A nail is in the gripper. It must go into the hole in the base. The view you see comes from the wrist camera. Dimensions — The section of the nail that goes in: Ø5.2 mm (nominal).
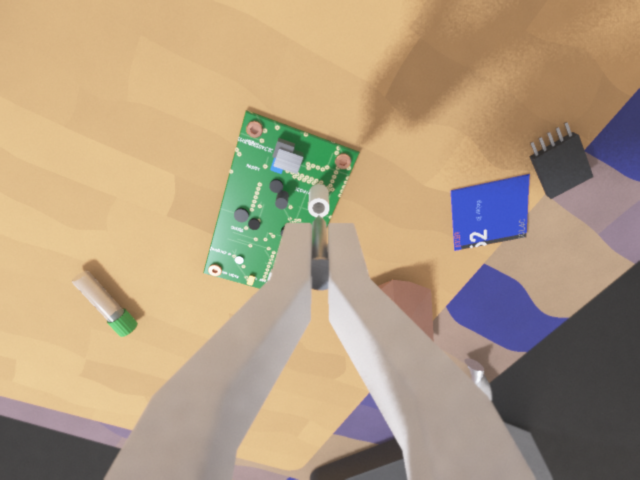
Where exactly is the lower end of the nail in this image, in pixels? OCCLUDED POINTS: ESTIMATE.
[319, 215]
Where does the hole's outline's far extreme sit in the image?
[318, 213]
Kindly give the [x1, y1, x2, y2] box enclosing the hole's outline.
[312, 202, 325, 213]
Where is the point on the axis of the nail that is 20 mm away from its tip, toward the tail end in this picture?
[319, 241]
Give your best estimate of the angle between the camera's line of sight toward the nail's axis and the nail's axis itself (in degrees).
26
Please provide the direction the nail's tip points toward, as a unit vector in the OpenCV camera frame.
[-0.01, -0.50, 0.87]
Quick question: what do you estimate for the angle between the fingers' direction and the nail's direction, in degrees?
2
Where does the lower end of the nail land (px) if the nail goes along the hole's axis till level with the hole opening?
[319, 204]
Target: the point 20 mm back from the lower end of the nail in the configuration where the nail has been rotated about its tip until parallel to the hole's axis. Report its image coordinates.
[319, 242]
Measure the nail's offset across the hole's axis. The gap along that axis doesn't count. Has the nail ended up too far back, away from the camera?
No
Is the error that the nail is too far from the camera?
No
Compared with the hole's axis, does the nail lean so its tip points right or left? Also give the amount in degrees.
1° left
